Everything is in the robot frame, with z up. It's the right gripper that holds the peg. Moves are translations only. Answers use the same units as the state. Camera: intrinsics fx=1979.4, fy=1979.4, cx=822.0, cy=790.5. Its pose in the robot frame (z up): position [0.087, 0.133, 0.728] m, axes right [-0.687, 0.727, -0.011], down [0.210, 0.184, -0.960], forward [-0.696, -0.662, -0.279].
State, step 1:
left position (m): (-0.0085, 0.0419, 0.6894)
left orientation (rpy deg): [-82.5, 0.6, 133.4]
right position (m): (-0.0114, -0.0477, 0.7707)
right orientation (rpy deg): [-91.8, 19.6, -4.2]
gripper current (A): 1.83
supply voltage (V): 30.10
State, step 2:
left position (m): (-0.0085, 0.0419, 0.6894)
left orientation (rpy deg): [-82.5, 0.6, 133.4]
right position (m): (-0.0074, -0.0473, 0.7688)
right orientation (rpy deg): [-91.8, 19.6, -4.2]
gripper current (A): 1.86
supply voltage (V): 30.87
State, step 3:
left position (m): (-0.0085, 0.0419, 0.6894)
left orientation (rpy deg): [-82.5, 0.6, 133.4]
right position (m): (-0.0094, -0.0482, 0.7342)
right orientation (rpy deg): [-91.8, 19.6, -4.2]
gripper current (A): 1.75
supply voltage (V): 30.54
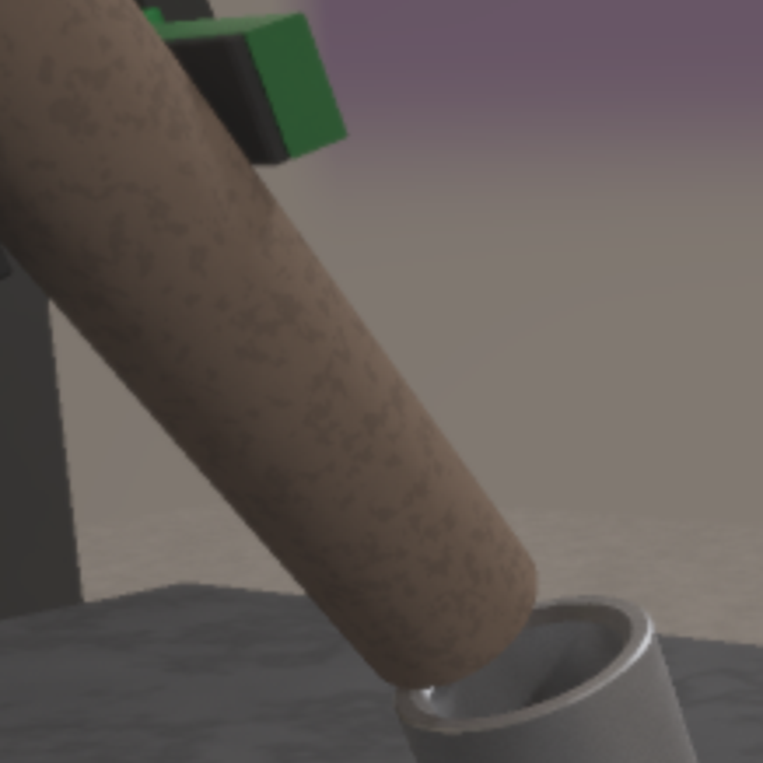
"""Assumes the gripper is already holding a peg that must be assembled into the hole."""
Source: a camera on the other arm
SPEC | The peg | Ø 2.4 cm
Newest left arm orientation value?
[-82.5, 0.6, 133.4]
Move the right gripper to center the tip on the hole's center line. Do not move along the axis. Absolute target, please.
(-0.0094, -0.0367, 0.7342)
